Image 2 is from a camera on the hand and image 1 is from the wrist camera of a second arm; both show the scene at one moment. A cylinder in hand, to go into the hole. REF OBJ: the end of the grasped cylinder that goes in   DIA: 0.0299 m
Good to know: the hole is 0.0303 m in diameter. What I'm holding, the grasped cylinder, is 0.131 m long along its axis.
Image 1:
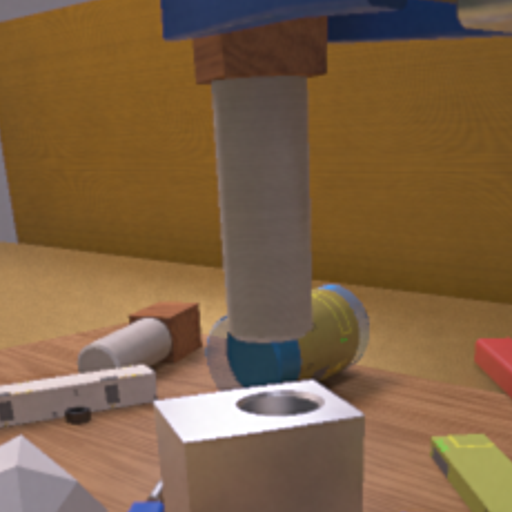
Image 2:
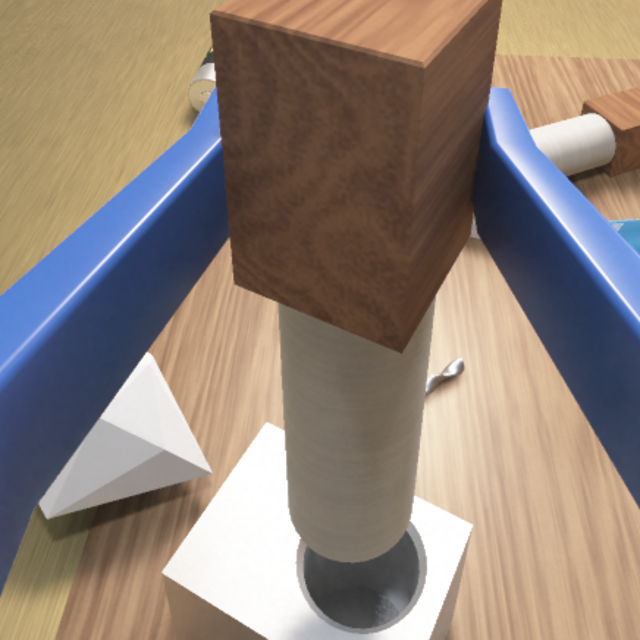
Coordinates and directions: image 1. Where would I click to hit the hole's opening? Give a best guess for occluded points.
[279, 402]

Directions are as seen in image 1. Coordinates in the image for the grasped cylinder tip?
[270, 333]

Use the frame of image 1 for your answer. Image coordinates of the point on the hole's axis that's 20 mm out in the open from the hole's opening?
[278, 349]

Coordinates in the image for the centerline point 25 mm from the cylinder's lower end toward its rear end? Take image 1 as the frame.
[267, 259]

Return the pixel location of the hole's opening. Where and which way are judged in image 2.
[361, 560]

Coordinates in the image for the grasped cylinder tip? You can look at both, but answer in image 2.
[350, 502]

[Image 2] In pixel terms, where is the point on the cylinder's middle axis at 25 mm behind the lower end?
[352, 438]

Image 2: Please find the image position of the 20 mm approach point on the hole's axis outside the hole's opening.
[364, 517]

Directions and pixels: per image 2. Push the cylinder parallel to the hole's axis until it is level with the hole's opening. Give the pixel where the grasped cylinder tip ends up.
[347, 558]

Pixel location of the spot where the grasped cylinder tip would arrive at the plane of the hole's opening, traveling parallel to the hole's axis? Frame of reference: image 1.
[272, 405]

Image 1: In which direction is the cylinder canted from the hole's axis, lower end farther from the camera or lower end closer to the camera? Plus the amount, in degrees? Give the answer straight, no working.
0°

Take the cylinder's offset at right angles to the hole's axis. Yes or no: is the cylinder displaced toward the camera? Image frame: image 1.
Yes

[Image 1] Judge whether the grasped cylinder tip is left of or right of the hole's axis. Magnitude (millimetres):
2.6 mm left

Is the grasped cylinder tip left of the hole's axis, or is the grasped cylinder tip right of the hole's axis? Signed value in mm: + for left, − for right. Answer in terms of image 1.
2.6

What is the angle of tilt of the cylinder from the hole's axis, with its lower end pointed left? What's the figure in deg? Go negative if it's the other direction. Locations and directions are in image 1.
-1
